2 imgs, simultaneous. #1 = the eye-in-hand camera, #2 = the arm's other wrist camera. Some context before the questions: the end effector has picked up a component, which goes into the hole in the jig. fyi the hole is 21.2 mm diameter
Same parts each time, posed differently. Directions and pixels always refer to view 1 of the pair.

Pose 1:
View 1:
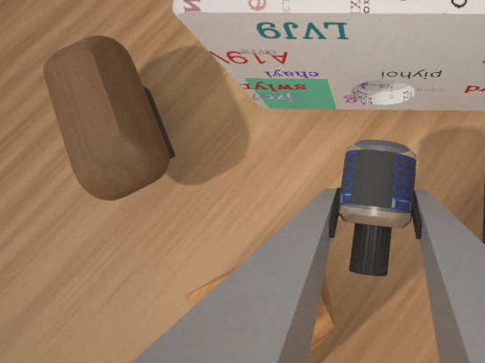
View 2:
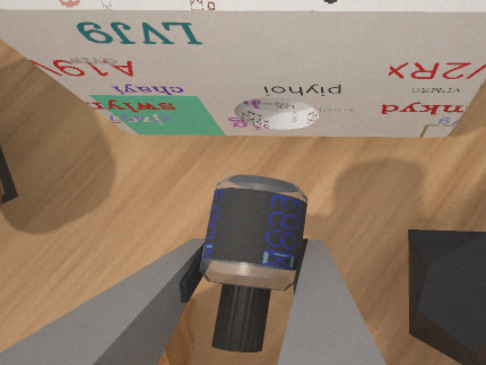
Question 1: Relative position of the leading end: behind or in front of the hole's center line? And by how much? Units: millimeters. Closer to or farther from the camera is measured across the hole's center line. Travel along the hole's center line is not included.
10.2 mm in front
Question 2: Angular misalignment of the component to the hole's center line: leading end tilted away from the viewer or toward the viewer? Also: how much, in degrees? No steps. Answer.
0.6° toward
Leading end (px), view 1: (382, 146)

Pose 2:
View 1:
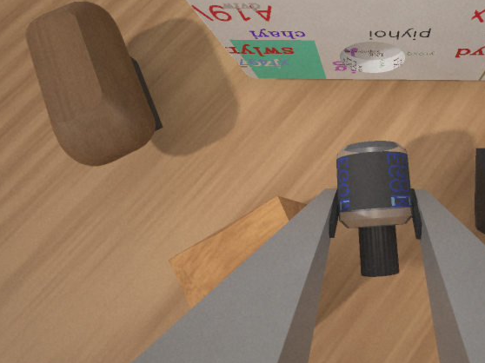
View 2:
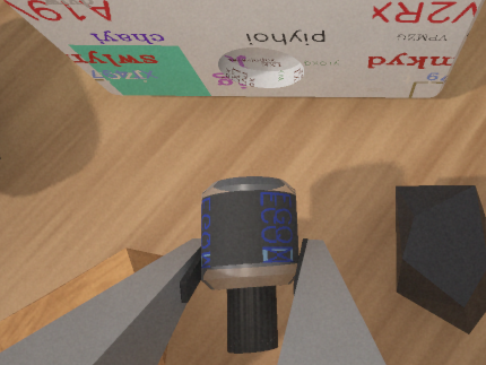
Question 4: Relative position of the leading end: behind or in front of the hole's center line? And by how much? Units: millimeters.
5.1 mm in front
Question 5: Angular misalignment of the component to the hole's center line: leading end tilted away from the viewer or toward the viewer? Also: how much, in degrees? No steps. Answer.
1.9° toward
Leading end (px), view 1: (371, 147)

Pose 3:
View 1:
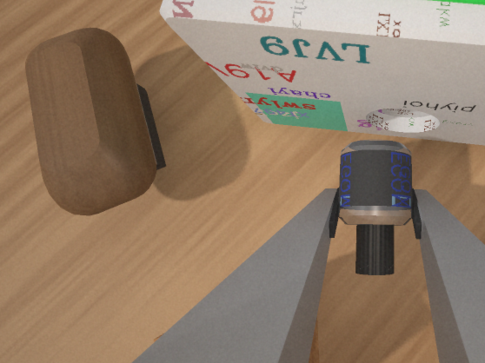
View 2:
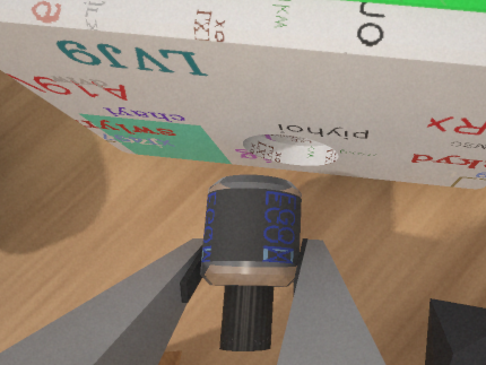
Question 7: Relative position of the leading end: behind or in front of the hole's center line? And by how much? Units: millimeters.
1.5 mm behind
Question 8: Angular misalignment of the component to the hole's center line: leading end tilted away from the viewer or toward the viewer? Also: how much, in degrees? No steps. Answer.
0.5° toward
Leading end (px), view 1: (376, 146)
